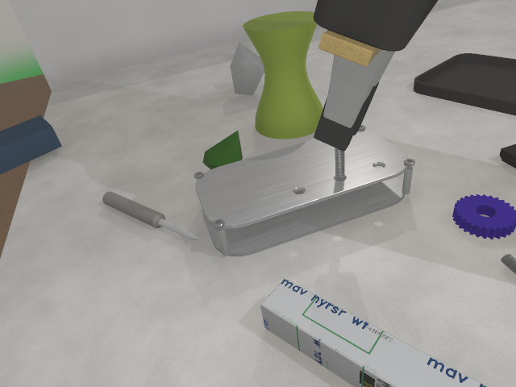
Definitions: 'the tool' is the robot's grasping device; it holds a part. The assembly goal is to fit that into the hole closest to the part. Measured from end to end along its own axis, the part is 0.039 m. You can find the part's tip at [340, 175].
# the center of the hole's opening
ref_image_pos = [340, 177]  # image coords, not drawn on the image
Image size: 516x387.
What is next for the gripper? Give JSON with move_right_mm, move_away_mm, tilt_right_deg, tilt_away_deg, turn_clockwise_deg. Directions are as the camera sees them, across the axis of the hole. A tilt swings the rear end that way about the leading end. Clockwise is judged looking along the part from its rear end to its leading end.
{"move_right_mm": -0.1, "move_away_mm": 0.2, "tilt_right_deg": 0, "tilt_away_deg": 0, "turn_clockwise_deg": 0}
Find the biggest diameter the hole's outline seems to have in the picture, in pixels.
10
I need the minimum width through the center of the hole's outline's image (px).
6
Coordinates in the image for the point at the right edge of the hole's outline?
[345, 177]
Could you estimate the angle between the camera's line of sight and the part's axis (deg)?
56
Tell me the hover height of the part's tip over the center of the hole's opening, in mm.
1.9
